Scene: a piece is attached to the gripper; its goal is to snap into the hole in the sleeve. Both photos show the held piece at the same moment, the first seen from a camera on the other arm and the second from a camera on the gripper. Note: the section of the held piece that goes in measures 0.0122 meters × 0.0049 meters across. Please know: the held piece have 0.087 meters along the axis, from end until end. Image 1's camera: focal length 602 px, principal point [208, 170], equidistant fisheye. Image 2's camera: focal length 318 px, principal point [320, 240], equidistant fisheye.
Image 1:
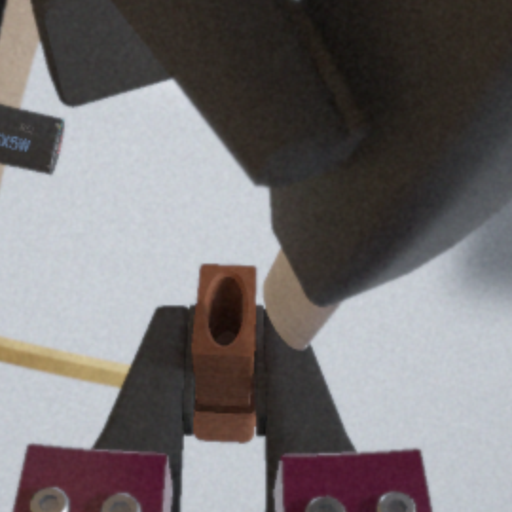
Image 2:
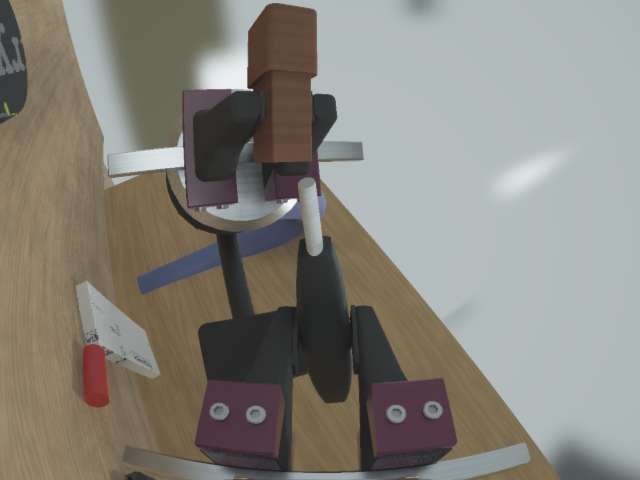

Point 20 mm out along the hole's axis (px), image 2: [283, 240]
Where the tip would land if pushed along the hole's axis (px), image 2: [306, 161]
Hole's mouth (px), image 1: [225, 307]
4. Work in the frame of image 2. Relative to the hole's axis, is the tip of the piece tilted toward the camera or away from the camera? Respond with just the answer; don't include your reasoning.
Toward
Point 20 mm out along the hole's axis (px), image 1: [225, 228]
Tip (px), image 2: [306, 182]
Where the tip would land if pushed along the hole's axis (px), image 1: [281, 333]
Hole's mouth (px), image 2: [280, 162]
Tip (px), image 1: [284, 314]
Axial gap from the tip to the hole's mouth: 6 mm
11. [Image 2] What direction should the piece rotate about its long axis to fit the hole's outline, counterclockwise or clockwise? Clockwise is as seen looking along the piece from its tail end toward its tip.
Clockwise
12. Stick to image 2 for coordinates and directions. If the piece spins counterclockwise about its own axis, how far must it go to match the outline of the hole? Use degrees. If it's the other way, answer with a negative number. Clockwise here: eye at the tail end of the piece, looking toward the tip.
-27.4
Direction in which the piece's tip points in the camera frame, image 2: [-0.11, -0.90, -0.42]
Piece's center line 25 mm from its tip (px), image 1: [339, 227]
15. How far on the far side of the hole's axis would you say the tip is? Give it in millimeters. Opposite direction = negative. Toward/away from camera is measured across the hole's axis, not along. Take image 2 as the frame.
7
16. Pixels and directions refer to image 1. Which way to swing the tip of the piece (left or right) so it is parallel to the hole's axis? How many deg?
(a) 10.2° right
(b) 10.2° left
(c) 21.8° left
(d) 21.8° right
a
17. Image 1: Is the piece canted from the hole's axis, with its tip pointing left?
Yes
